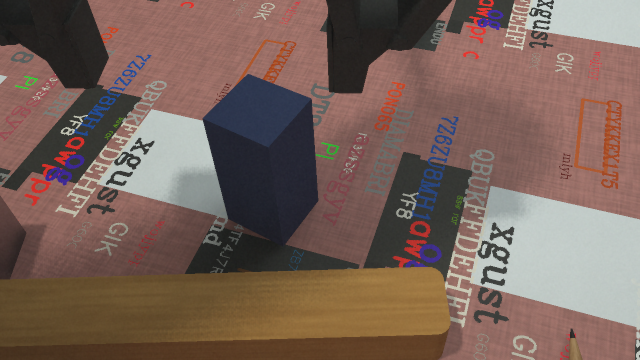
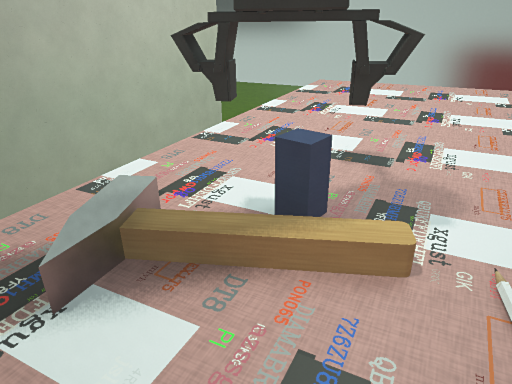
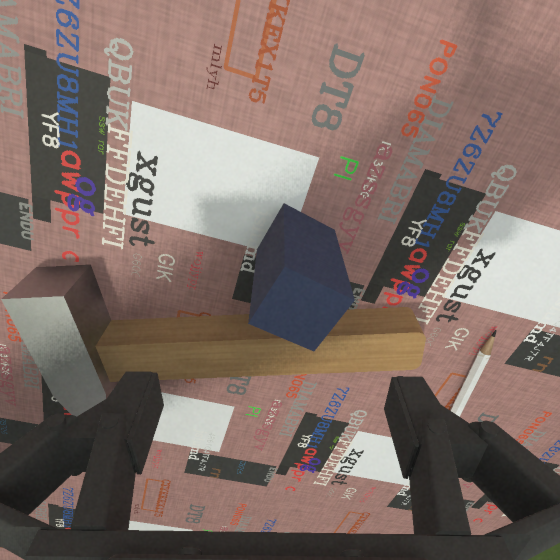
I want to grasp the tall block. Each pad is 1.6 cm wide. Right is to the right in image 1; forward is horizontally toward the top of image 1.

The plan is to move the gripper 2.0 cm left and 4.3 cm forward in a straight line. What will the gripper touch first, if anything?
Nothing
